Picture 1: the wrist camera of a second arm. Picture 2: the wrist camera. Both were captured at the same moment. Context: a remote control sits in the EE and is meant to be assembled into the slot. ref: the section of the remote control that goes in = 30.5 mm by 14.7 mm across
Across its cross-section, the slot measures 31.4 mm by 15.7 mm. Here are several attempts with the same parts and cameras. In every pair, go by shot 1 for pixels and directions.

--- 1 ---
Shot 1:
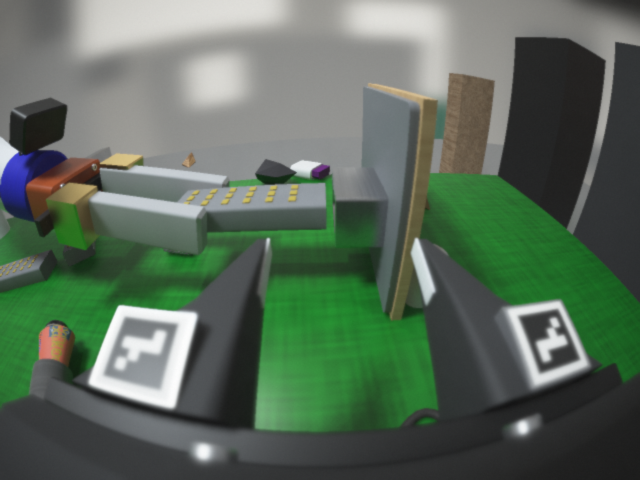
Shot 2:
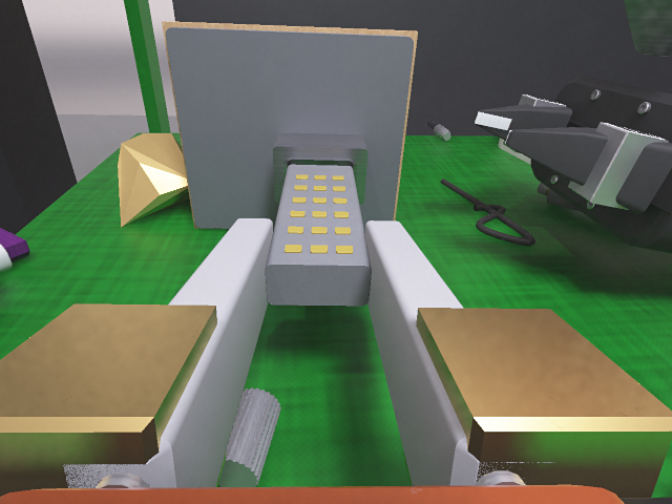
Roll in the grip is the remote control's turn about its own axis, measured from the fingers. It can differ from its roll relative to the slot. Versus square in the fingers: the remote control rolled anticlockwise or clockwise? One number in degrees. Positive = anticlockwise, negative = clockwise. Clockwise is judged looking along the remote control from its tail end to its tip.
0.0
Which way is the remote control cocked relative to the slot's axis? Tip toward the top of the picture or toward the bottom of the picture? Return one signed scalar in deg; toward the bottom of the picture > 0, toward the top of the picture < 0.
0.0
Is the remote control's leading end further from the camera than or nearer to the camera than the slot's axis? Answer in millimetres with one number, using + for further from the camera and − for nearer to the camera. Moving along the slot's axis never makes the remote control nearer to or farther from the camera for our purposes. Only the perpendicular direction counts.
0.0
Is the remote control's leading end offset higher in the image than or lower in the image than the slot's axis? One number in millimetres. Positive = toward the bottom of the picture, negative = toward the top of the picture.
0.0
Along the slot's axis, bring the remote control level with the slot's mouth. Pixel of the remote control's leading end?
(333, 204)

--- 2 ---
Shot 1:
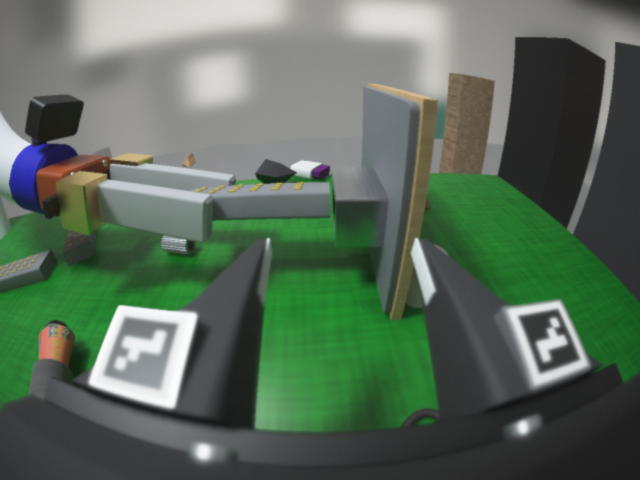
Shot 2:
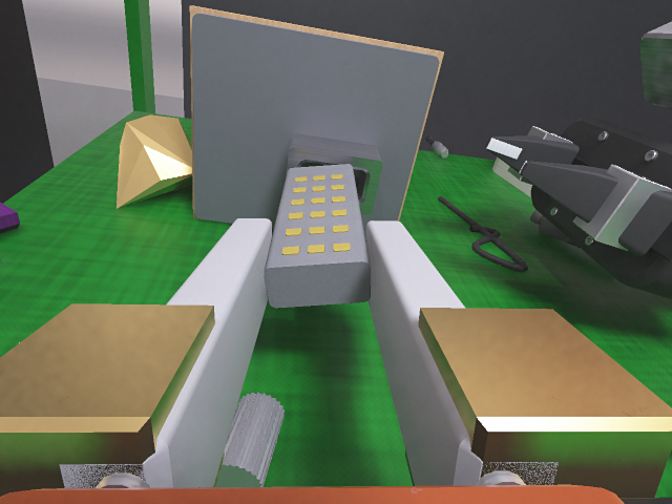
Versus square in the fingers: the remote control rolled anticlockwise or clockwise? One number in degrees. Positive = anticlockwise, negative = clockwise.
5.8
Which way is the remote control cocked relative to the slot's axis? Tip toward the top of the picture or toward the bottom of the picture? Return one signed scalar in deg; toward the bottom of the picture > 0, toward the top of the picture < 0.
0.4
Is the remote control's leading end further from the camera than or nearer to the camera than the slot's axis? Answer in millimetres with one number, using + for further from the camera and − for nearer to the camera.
4.5
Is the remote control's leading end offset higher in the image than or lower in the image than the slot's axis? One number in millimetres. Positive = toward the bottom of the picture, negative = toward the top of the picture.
-3.3
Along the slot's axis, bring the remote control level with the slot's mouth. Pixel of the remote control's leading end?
(333, 198)

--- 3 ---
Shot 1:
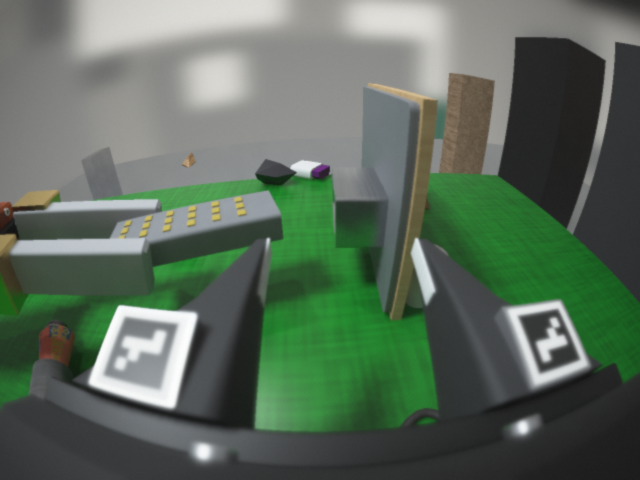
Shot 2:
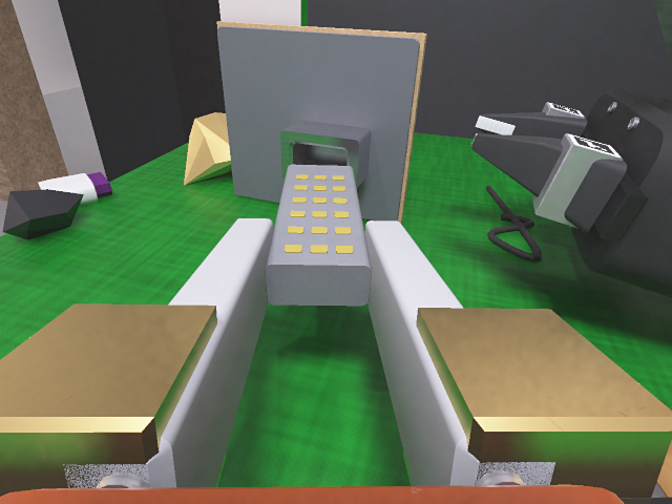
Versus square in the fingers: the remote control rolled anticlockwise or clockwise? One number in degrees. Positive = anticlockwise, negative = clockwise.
0.0
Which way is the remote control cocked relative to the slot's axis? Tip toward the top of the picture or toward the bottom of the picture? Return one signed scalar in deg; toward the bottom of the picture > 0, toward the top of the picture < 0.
-8.4
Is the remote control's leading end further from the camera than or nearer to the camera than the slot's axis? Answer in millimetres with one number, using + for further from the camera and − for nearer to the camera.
-12.1
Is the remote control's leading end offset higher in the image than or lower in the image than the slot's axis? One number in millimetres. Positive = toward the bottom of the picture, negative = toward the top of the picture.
3.7
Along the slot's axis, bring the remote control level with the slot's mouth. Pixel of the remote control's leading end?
(334, 211)

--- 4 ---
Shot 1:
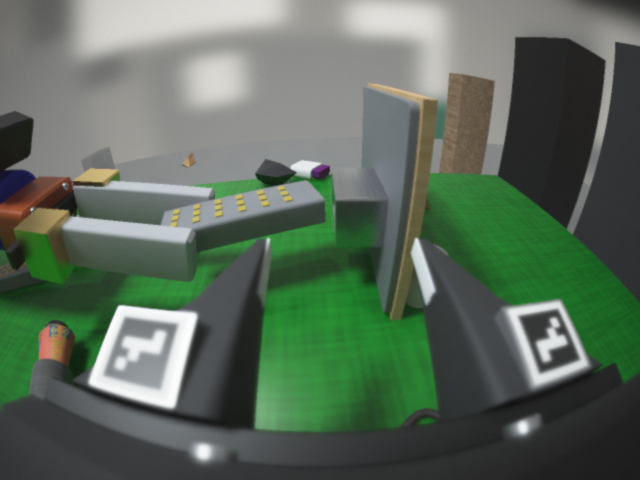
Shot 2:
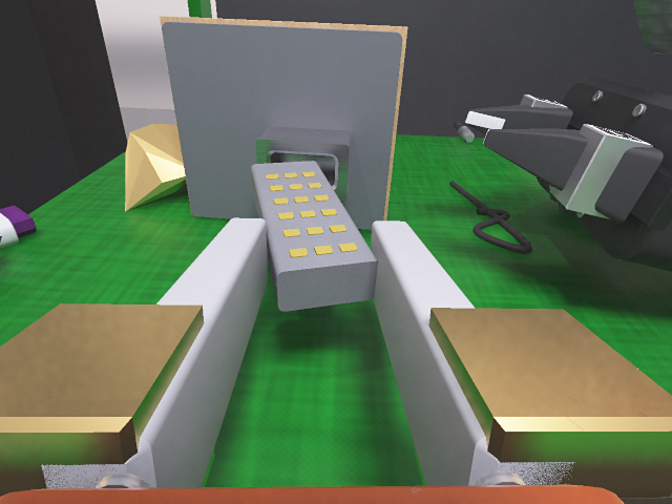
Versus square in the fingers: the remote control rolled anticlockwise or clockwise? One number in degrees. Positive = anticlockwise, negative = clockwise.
0.0
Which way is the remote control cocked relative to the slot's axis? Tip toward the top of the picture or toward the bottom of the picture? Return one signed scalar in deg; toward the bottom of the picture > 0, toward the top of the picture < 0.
-9.8
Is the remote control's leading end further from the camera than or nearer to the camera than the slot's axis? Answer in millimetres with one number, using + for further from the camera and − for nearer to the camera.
5.7
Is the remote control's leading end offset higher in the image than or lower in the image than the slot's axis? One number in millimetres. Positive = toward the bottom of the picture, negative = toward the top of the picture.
-2.8
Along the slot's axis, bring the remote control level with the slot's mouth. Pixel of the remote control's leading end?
(333, 199)

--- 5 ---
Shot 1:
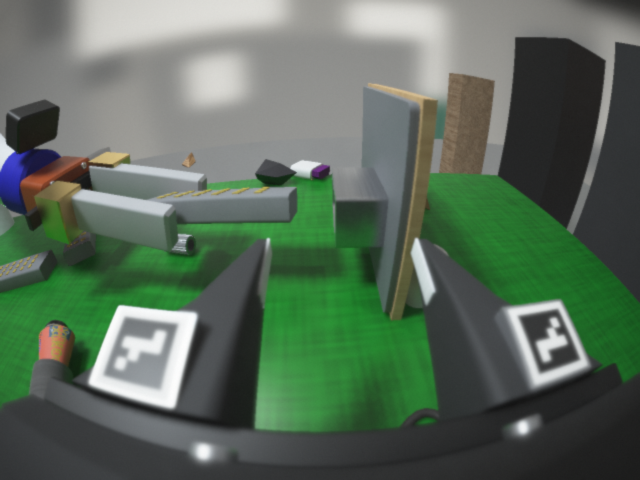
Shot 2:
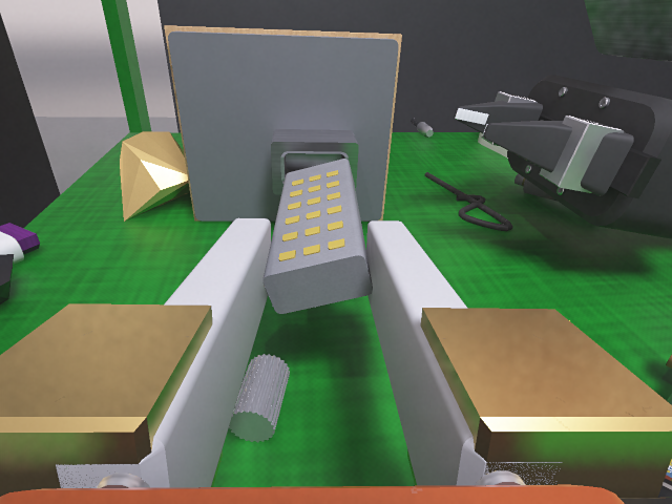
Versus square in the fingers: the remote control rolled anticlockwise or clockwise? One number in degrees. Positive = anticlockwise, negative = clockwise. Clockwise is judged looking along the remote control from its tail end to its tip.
16.2
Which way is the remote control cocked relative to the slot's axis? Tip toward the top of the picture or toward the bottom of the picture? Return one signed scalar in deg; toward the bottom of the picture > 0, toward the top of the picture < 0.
1.0
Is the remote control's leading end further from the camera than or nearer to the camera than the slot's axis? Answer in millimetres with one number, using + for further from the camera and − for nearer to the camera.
-2.8
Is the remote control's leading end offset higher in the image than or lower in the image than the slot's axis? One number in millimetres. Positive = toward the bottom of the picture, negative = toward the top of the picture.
-1.2
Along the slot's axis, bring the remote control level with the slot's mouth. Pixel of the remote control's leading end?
(333, 202)

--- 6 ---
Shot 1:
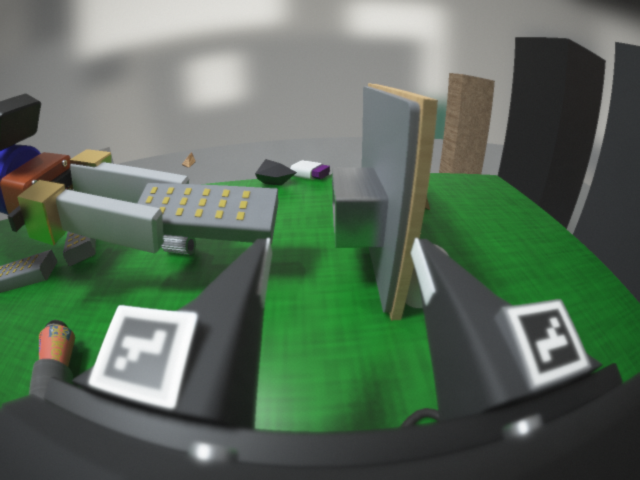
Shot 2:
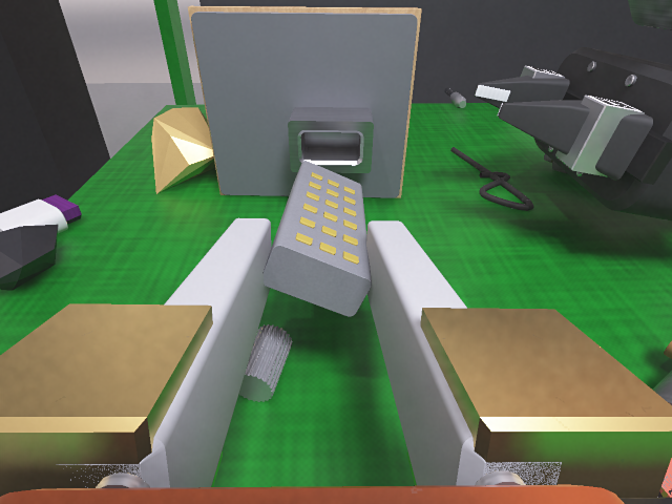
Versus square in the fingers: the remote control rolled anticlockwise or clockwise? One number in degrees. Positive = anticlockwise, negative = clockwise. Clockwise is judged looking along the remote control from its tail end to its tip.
-21.8
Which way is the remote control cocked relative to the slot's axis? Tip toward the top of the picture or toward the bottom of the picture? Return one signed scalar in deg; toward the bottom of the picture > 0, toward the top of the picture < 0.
6.2
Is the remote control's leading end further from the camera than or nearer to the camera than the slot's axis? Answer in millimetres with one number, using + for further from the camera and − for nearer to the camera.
3.0
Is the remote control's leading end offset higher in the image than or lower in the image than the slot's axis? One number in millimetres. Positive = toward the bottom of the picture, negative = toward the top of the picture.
5.3
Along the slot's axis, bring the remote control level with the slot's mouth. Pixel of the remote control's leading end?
(333, 214)
